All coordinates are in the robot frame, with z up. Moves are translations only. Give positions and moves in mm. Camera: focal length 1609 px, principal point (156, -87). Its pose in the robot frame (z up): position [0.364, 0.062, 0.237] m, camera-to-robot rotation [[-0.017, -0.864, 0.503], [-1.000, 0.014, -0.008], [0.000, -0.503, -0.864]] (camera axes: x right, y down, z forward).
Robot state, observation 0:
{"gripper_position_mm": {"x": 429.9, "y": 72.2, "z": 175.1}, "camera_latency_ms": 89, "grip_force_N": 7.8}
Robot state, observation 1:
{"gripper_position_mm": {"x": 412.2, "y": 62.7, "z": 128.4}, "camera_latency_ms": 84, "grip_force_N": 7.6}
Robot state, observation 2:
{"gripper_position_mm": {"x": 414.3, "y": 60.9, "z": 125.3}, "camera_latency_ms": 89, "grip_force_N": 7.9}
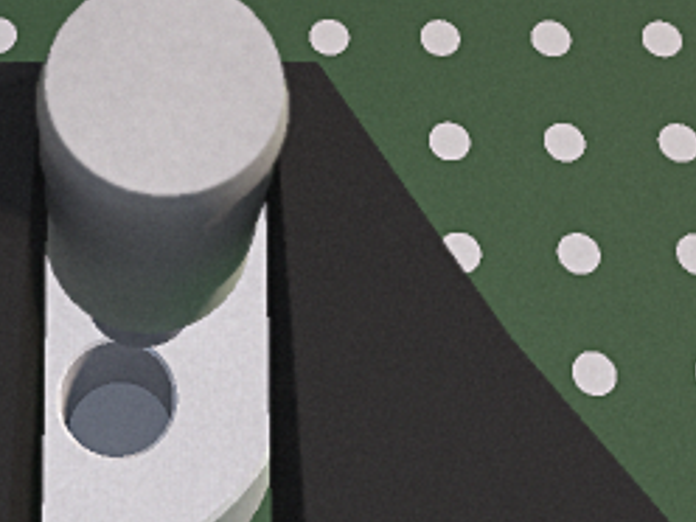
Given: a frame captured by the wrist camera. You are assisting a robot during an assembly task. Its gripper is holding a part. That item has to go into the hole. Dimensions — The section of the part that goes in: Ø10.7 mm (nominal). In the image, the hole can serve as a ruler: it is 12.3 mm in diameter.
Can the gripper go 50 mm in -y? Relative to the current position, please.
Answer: {"x": 0.0, "y": -50.0, "z": 0.0}
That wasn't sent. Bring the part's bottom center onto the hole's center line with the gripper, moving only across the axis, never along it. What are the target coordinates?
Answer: {"x": 411.3, "y": 63.8, "z": 125.3}
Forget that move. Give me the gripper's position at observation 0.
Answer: {"x": 429.9, "y": 72.2, "z": 175.1}
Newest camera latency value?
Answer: 89 ms
